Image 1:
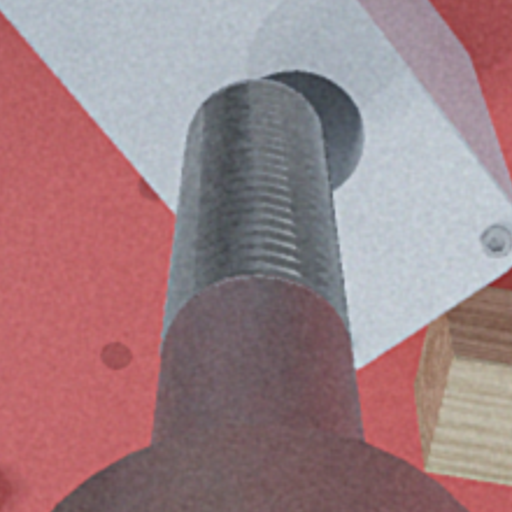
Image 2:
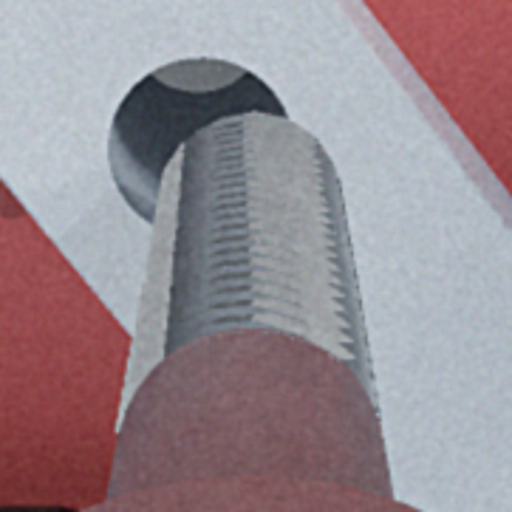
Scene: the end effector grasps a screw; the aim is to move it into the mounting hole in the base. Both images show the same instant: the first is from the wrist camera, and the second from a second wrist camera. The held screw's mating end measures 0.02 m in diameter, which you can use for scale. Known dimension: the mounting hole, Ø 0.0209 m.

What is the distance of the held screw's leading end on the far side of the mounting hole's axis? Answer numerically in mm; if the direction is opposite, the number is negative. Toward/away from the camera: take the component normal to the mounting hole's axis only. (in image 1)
-2.8
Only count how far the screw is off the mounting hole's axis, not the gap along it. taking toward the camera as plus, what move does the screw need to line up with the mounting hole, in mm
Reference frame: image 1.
-2.8 mm
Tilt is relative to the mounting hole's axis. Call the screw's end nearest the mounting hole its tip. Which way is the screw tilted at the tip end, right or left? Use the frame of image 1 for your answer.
Left
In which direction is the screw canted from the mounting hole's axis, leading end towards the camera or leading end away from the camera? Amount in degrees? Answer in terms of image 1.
0.7 degrees away
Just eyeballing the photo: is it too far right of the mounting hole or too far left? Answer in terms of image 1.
It's too far left.
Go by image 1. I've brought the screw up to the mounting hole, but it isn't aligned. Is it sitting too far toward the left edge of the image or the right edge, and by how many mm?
The left edge, 5.5 mm
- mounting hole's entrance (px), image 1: [294, 137]
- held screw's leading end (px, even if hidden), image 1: [256, 142]
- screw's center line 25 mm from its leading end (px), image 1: [256, 210]
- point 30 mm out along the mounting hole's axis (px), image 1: [292, 218]
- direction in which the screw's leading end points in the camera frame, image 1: [-0.03, -0.35, 0.94]
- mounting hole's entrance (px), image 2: [201, 148]
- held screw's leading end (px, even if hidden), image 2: [251, 200]
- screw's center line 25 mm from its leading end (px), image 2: [251, 276]
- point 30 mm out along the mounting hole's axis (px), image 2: [203, 226]
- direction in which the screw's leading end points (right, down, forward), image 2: [-0.02, -0.19, 0.98]
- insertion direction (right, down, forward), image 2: [-0.05, -0.18, 0.98]
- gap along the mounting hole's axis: 10.4 mm
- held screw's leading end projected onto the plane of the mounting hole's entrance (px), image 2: [248, 174]
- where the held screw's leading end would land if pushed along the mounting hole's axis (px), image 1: [258, 117]
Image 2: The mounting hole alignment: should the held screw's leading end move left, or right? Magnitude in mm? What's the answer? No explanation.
5.3 mm left
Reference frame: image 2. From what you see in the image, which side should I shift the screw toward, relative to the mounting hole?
The left
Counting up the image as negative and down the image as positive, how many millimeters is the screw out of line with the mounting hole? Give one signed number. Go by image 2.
+3.1 mm
